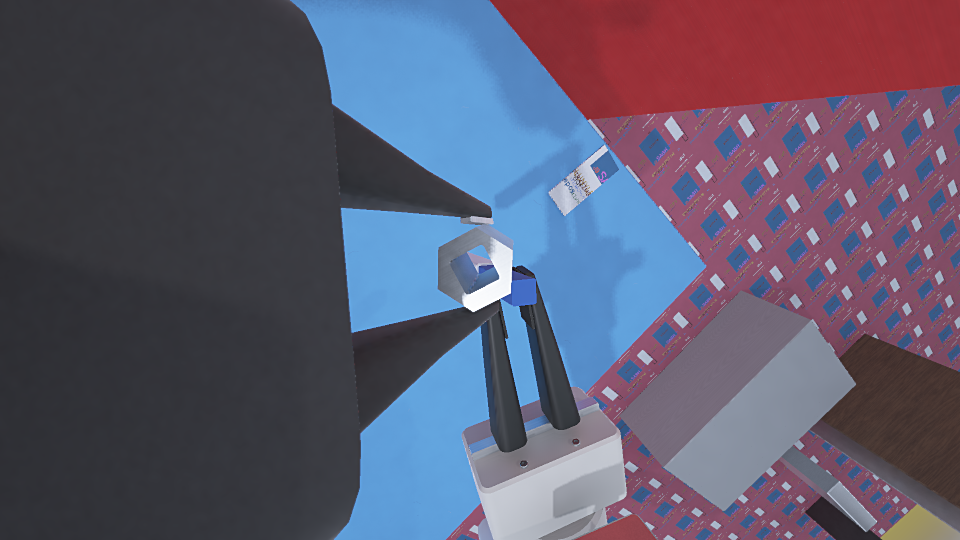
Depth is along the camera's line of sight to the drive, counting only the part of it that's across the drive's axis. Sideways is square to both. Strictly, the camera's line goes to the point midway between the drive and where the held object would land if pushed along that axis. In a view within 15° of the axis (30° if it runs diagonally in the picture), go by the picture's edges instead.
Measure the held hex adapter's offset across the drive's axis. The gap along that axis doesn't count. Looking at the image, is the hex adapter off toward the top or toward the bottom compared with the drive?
It's off toward the top of the image.
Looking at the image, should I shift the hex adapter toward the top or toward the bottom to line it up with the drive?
Shift it toward the bottom of the image.
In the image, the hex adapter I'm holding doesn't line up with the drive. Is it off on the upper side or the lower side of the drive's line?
upper
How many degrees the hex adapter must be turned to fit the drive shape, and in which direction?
26° clockwise
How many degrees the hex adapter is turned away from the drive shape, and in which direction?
26° counterclockwise
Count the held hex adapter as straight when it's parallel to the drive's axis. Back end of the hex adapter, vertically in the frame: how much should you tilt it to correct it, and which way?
9°, up
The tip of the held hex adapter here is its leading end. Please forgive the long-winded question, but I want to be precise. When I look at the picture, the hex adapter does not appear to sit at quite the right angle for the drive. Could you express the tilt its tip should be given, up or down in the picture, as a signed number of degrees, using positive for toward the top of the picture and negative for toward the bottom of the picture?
-9°
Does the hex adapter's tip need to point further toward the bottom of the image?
Yes
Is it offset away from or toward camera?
Toward
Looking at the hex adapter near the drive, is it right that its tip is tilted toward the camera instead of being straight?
No
